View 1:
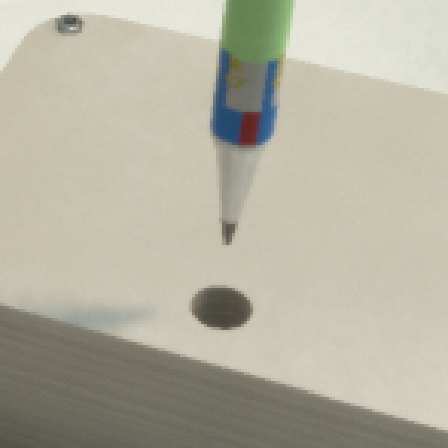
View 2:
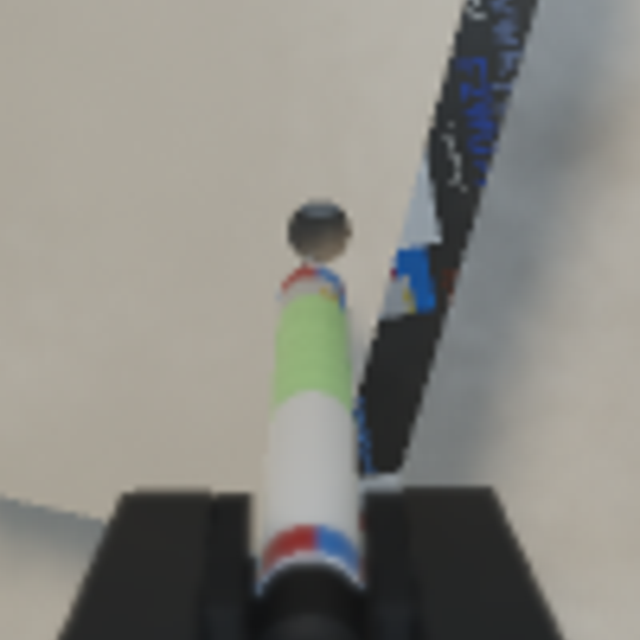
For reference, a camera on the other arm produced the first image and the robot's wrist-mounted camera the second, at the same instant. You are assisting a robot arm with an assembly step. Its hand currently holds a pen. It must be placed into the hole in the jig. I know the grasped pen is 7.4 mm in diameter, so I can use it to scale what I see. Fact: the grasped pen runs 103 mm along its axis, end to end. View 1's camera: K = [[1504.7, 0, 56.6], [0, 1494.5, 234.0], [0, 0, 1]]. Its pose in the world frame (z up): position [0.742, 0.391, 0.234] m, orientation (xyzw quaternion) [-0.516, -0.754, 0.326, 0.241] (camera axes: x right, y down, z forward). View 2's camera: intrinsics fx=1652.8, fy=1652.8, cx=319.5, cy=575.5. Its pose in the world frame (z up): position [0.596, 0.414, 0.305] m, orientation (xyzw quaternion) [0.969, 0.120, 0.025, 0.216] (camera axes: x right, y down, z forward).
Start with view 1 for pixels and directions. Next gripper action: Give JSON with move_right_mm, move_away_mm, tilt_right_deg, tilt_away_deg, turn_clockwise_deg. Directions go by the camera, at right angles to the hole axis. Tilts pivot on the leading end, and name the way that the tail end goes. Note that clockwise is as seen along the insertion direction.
{"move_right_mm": 0.4, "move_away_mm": -0.7, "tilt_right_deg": 0, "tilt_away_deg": 0, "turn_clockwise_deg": 0}
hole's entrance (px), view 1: (221, 307)
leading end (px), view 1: (226, 243)
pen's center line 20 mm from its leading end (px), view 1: (244, 114)
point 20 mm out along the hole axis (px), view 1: (238, 187)
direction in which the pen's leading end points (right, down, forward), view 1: [-0.02, 0.74, 0.67]
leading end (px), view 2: (313, 255)
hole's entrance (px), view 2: (319, 232)
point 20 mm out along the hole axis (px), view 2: (318, 273)
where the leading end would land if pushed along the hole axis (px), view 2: (313, 235)
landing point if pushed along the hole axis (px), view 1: (218, 303)
